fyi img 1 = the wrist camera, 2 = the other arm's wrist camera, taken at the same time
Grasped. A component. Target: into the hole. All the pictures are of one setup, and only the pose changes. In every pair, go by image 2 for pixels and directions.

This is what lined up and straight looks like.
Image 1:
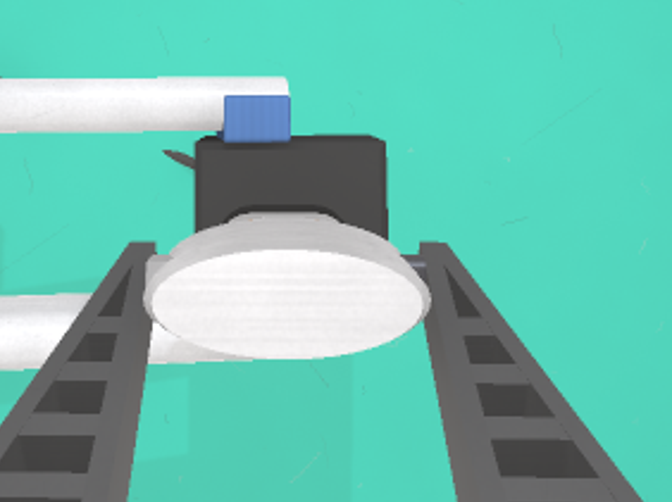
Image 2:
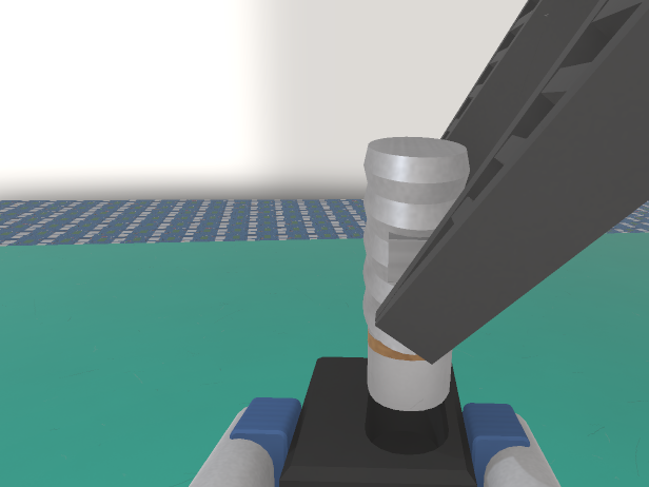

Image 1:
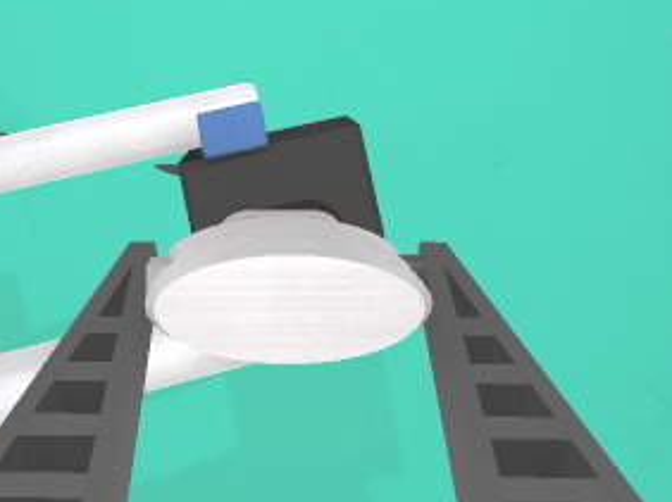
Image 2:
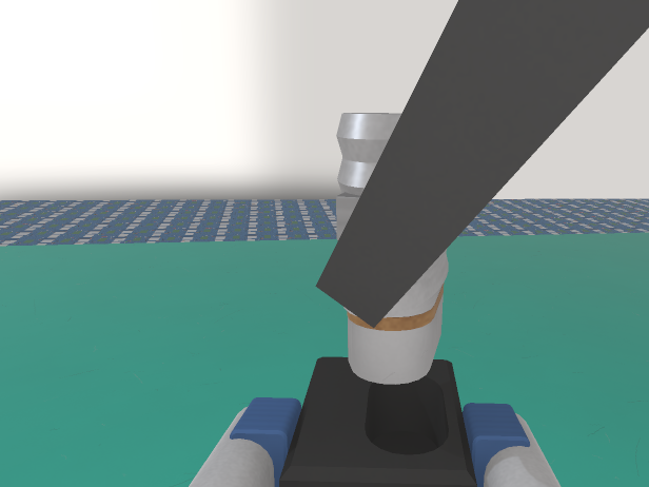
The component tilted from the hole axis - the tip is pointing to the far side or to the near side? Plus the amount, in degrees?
0.9 degrees to the near side
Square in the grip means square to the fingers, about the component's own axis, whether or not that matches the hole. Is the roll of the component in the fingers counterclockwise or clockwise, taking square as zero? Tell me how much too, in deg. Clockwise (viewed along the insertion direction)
0.0 degrees
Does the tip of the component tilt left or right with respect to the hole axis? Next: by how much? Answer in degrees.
0.7 degrees right
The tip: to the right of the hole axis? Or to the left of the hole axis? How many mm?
2.1 mm left
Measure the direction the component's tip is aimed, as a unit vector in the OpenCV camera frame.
[-0.01, 0.95, 0.32]
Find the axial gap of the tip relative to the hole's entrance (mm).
12.9

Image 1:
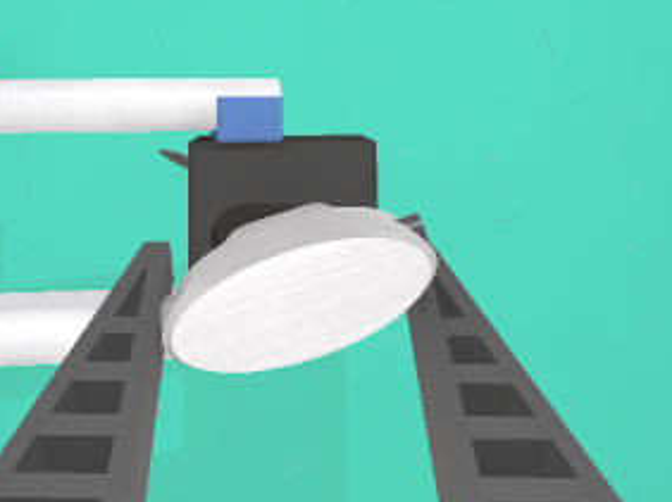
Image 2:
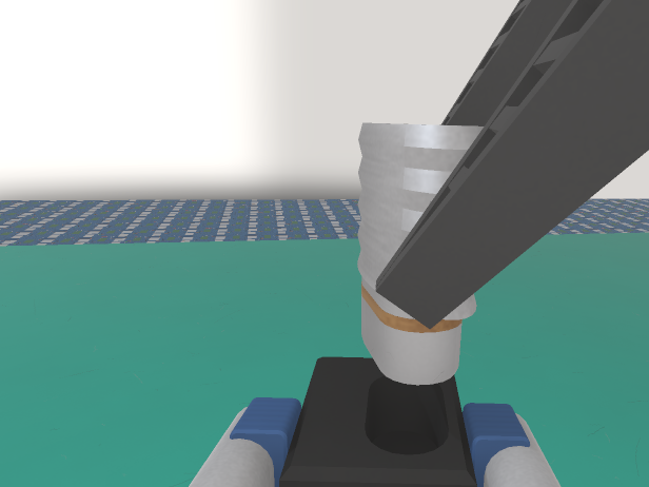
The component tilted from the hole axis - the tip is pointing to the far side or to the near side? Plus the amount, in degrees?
2.2 degrees to the near side
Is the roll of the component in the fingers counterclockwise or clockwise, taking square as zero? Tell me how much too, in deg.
17.4 degrees counterclockwise
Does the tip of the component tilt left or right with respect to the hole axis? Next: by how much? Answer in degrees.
0.1 degrees left
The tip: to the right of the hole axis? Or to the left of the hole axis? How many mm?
0.3 mm left
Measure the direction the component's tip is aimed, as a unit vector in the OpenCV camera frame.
[-0.03, 0.96, 0.29]
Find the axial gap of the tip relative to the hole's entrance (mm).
11.2

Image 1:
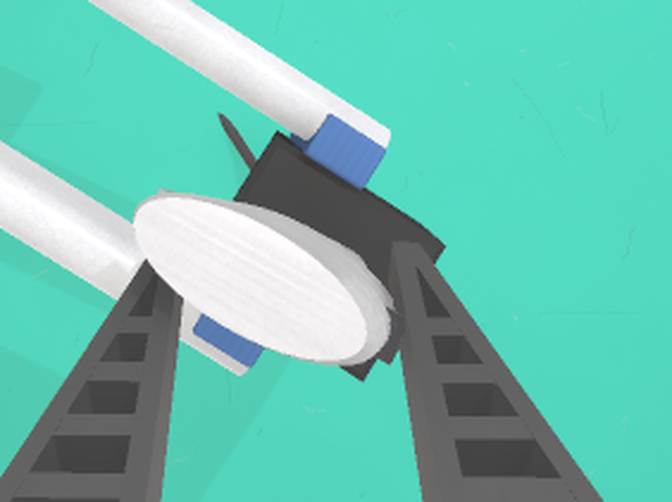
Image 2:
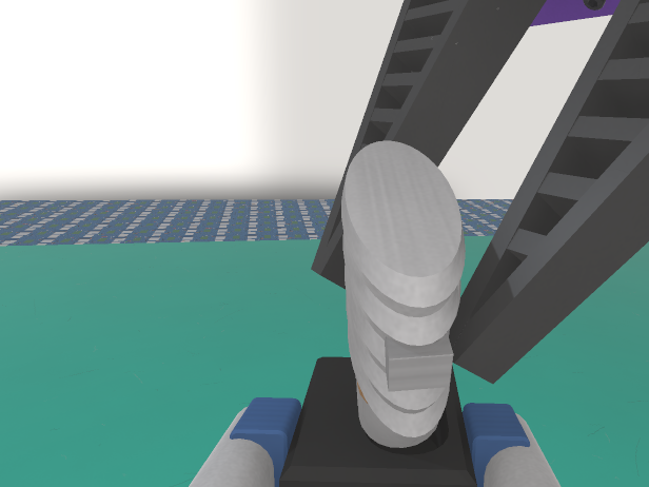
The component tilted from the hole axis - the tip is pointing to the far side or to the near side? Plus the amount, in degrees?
17.7 degrees to the far side
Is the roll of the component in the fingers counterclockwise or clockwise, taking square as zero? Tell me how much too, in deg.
26.9 degrees clockwise
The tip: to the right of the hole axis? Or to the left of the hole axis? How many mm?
2.4 mm left
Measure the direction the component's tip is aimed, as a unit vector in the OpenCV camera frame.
[-0.02, 0.80, 0.60]
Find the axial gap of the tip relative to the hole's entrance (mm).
4.1
